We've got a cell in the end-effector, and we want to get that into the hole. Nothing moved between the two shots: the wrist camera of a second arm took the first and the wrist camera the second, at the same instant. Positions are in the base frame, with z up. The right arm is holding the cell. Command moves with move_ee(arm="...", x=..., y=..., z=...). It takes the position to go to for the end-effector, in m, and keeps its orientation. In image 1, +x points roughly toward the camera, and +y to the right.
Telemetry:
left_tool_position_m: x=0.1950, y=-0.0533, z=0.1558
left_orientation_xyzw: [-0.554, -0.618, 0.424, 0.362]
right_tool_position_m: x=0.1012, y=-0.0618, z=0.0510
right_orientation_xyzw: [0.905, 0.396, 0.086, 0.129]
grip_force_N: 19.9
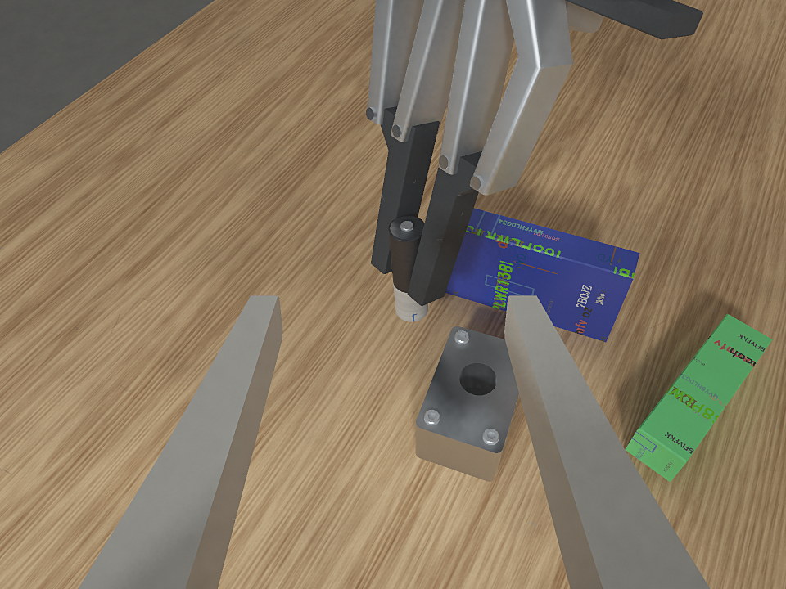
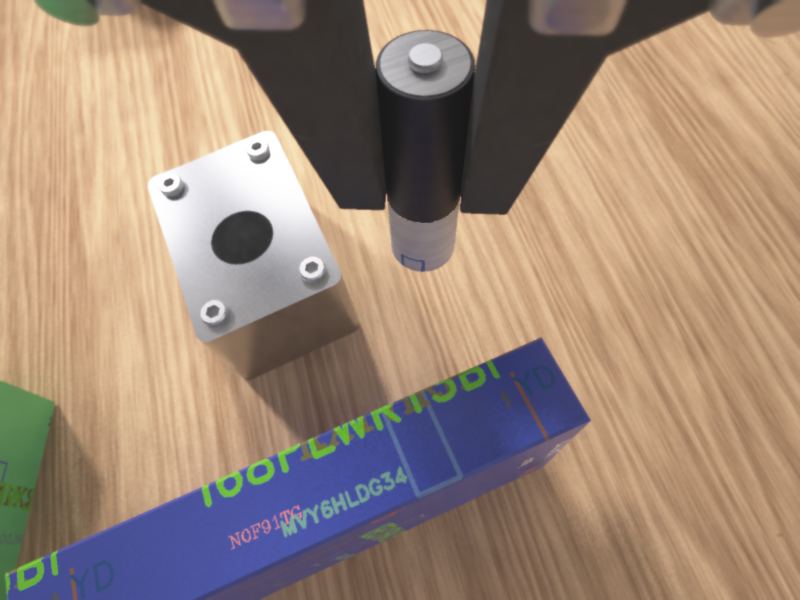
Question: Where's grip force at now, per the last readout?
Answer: 19.9 N
